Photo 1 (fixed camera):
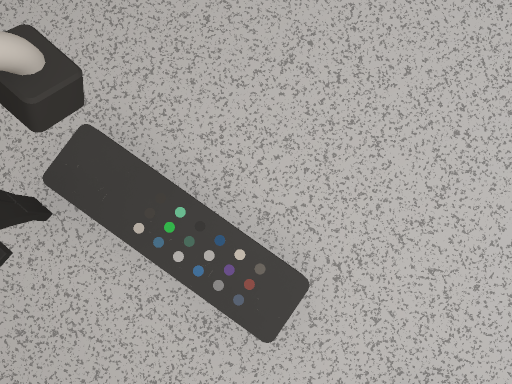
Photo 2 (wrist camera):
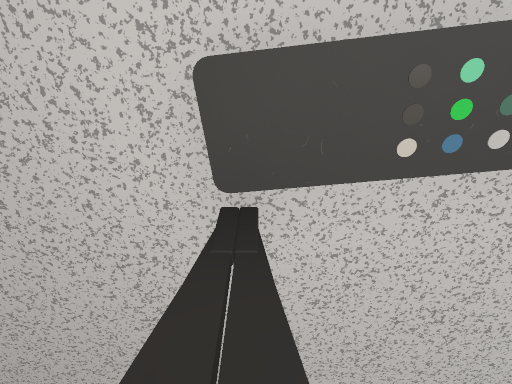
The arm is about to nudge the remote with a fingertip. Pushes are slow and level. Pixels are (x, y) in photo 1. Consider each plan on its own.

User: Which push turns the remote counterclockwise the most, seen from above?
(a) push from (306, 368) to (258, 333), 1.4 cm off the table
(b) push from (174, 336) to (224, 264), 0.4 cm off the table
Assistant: (b)
